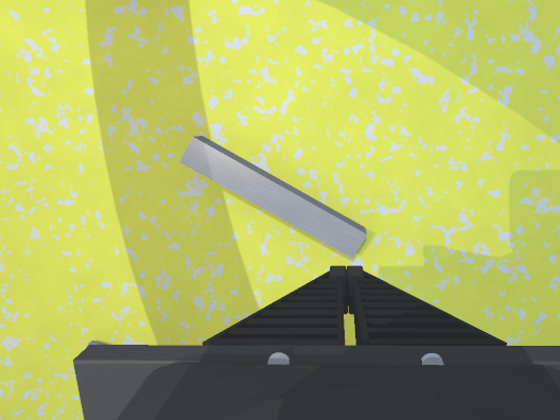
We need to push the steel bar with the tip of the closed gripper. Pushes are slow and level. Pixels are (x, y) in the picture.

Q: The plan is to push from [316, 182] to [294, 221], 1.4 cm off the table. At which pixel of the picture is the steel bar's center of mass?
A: [277, 196]

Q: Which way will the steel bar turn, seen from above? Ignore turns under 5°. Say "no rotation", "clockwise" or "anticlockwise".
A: clockwise
